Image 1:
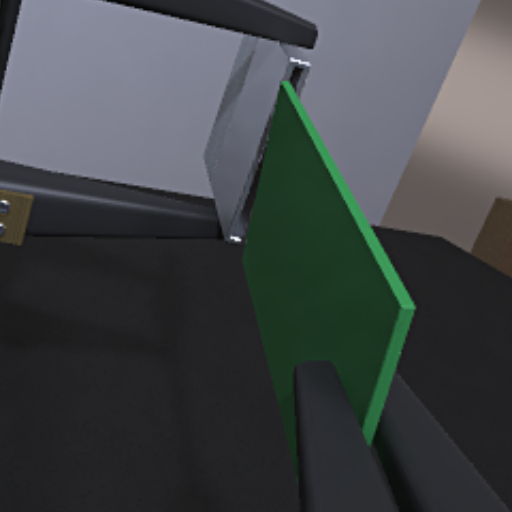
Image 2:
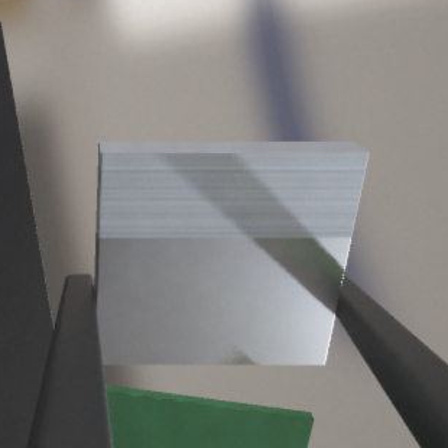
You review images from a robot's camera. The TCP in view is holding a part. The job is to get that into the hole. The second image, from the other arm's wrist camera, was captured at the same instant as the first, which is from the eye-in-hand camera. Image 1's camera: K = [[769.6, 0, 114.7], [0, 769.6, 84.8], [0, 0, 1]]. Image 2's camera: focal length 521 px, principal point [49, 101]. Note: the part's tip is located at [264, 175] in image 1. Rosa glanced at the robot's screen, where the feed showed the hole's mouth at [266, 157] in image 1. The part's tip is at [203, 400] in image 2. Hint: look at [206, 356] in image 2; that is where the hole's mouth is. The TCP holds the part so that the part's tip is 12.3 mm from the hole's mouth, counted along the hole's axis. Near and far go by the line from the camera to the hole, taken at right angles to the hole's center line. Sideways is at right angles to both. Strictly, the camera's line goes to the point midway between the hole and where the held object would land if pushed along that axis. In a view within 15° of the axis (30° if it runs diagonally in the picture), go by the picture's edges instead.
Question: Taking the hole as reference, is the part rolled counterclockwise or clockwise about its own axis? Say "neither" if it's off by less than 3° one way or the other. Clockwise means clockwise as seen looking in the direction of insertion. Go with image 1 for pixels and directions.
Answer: counterclockwise
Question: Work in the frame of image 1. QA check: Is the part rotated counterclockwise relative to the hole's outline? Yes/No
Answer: Yes
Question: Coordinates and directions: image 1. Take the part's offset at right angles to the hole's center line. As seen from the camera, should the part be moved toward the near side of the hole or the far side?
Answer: far
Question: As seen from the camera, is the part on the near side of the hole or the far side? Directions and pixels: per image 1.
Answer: near
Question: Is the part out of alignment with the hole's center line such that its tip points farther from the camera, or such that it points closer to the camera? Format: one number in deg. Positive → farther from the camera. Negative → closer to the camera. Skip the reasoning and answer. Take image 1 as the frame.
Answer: -1
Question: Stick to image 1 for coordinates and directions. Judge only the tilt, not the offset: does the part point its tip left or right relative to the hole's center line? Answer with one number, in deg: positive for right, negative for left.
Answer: 1
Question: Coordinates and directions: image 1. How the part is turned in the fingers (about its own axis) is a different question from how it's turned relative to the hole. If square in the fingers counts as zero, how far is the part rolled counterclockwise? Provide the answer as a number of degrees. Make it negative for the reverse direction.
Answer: -7
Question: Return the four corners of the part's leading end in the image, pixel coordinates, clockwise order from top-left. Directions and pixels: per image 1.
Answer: [280, 81], [289, 82], [249, 260], [241, 259]
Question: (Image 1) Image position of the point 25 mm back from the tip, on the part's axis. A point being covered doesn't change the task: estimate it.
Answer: [281, 222]
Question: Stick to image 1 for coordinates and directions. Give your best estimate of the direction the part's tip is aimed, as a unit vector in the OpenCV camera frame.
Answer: [0.01, -0.37, 0.93]
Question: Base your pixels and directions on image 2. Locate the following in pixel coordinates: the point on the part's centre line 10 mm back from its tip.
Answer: [198, 428]
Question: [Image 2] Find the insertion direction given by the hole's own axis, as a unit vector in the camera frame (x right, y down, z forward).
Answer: [0.00, -0.95, -0.31]
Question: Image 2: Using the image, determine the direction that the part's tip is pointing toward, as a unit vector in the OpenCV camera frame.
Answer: [0.03, -0.95, -0.31]
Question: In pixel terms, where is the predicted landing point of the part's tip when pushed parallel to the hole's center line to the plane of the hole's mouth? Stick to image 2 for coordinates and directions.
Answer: [207, 364]
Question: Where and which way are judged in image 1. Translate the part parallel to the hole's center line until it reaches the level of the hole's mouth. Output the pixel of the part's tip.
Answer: [256, 156]
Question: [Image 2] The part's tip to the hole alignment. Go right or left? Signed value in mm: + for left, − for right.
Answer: 0.6
